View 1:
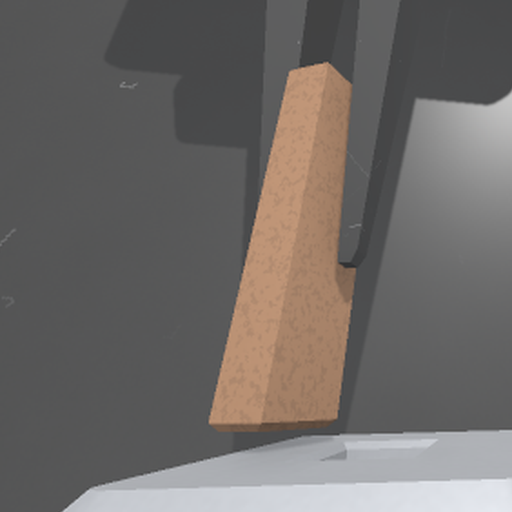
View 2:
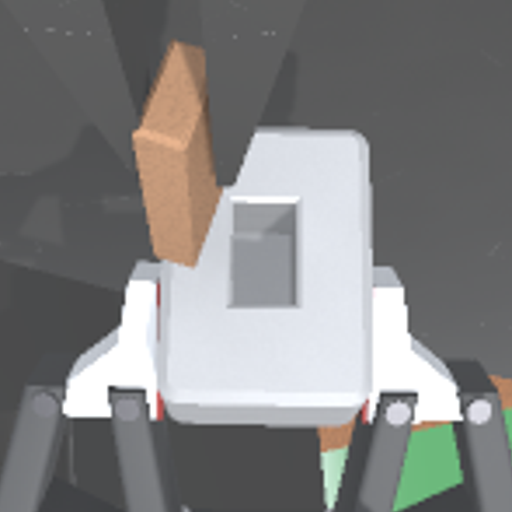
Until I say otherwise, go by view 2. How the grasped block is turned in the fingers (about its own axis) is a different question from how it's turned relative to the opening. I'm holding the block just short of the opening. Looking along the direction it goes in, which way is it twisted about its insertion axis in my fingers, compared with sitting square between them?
Clockwise

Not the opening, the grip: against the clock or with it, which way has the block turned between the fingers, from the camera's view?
with

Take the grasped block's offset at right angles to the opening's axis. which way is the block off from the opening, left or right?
left

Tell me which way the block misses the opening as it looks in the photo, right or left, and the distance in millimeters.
Left, 12.6 millimeters

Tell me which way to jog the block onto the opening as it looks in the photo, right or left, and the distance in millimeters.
Right, 12.6 millimeters

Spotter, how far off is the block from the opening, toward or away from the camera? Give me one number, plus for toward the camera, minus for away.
-4.4 mm

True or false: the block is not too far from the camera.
False

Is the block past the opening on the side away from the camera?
Yes

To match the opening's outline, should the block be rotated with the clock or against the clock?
against
